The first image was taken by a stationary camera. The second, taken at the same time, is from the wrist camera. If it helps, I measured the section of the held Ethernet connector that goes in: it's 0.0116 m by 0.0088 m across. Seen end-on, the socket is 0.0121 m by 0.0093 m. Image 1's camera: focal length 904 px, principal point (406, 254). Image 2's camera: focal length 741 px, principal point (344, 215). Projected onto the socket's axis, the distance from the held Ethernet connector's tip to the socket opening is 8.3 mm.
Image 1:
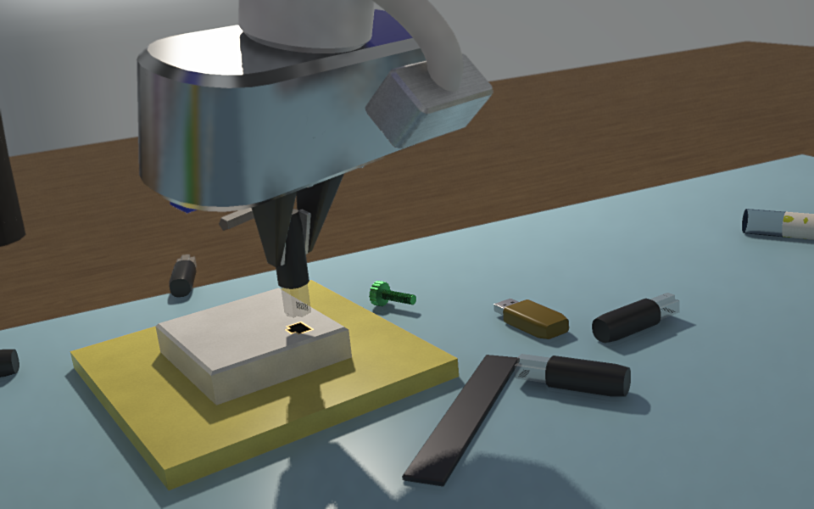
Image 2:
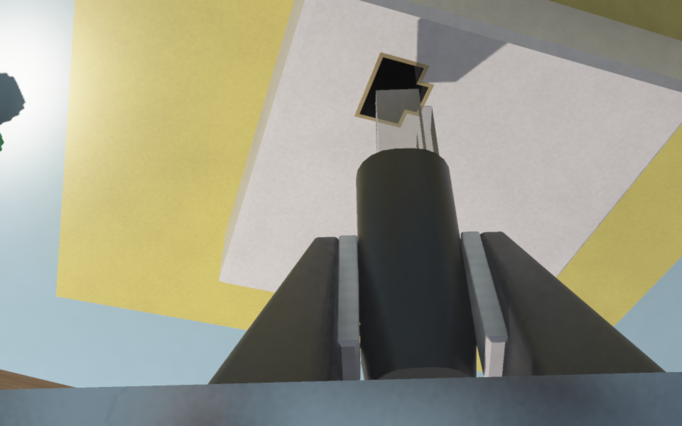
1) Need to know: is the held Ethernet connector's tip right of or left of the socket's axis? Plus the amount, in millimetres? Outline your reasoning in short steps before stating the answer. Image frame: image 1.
Tip at (297, 312), socket at (299, 328)
Gap along the axis ≈ 8.3 mm
Pushed straight in, it lands at (300, 328)
Its miss has a component of 0.3 px right
Scale that way ≈ 2.08 px/mm
Offset = 0.3 / 2.08 = 0.1 mm
Answer: right, 0.1 mm
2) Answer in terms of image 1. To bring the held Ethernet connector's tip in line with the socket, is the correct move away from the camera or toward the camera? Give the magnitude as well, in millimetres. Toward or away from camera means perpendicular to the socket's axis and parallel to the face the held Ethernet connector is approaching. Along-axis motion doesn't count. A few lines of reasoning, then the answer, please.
Image 1: tip at (297, 312), socket at (299, 328)
Image 2: tip at (396, 118), socket at (390, 91)
Let g be the gap along the axis, d the offset away from image 1's camera, and s the offset to the right in image 1
s ≈ 0.1 mm
In image 1 it looks 7.3 mm out along the axis: 0.92 g + 0.39 d = 7.3
In image 2 it looks 0.6 mm across the axis (right is positive): -0.74 d - 0.67 s = 0.6
Solving: g = 8.3 mm, d = -0.9 mm
Answer: away, 0.9 mm
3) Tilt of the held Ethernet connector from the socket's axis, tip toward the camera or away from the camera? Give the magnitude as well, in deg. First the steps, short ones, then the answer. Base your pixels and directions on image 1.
Tip at (297, 312)
30 mm back along its center line: (289, 254)
If it were straight, that would be at (289, 254)
The difference has a component of 0.0 px toward the camera
At about 0.66 px/mm, that's 0.0 / 0.66 = 0.0 mm
Its tail end leans asin(0.0 / 30) = 0° that way
Answer: 0°
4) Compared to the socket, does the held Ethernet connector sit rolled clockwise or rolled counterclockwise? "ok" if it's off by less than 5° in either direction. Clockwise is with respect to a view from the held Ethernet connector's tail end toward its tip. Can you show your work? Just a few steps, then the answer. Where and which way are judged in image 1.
Across its tip, its midline runs from (291, 316) to (304, 309)
Matched to the socket, that would run from (289, 315) to (306, 310)
So it's rolled about 20° counterclockwise
Answer: counterclockwise
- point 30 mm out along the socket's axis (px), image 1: (291, 270)
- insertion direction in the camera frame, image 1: [0.09, 0.94, 0.32]
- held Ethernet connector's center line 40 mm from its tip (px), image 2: (415, 322)
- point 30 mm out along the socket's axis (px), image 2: (401, 219)
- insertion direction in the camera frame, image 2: [-0.01, -0.71, 0.70]
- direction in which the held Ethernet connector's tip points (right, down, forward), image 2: [-0.01, -0.71, 0.70]
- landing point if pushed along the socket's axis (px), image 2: (393, 87)
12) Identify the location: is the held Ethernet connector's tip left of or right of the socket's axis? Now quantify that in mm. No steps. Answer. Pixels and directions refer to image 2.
right, 0.6 mm
